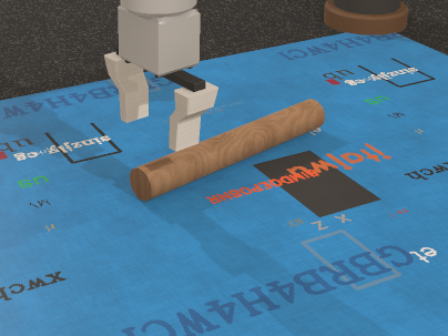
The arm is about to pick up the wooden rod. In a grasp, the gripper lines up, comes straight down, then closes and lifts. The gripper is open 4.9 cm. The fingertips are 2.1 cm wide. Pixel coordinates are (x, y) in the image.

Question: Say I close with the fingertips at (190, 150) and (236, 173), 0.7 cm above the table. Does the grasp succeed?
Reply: Yes.
